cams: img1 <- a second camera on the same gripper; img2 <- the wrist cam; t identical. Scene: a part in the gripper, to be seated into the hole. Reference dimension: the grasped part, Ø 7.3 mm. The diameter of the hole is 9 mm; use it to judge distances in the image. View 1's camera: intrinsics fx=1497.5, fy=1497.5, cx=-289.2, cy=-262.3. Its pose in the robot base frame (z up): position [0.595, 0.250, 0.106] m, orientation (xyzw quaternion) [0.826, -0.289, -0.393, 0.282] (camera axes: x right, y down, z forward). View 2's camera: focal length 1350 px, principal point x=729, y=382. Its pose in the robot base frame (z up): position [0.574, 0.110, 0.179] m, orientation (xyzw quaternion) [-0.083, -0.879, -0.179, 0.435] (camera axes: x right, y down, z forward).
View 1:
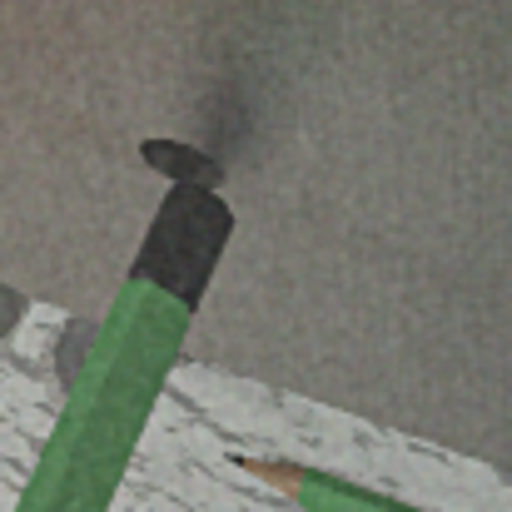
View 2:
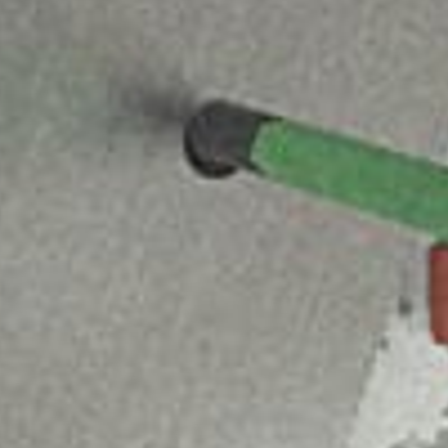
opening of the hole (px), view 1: x=182, y=164
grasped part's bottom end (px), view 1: x=204, y=200
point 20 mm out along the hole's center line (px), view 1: x=116, y=337
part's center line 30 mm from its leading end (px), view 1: x=82, y=463
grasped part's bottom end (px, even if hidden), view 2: x=212, y=127
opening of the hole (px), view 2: x=216, y=143
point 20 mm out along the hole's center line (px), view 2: x=318, y=168
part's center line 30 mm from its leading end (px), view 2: x=382, y=182
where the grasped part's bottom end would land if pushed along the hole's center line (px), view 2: x=200, y=124
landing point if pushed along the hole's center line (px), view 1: x=211, y=179
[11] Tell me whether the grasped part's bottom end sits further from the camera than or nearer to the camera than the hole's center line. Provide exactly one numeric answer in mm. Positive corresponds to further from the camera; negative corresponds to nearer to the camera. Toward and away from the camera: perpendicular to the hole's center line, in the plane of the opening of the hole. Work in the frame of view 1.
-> +0.4
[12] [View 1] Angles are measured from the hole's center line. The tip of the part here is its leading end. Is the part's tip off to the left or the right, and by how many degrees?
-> The right, 4.0°
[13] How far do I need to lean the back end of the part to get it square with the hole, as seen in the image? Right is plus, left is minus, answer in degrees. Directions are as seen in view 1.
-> 4.0°
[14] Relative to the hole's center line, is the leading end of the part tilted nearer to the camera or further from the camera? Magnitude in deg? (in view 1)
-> further, 1.2°
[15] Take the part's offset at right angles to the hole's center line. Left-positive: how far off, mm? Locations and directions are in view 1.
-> -3.2 mm
